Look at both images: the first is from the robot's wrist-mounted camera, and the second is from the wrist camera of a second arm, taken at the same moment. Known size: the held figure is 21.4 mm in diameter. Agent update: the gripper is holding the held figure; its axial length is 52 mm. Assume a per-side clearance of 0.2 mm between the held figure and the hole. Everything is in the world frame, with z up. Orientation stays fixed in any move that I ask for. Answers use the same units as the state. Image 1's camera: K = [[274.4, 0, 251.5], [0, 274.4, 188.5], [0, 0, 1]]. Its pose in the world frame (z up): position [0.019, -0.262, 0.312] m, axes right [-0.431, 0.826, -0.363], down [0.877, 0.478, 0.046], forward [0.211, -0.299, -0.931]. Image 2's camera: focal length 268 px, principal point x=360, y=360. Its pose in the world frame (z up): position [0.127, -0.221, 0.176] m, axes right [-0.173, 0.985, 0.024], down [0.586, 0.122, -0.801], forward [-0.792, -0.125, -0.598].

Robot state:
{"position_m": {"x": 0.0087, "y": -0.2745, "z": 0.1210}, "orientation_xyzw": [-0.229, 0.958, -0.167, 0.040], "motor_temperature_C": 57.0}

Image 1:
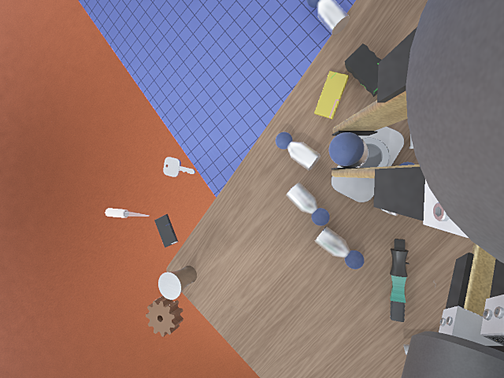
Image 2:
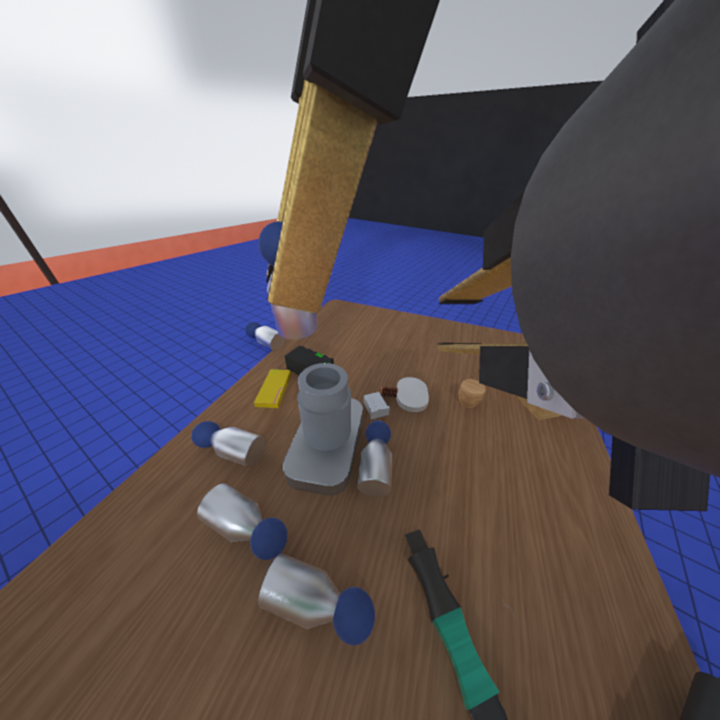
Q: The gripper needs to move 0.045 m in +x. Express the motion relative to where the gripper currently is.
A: {"x": 0.0450, "y": 0.0000, "z": 0.0000}
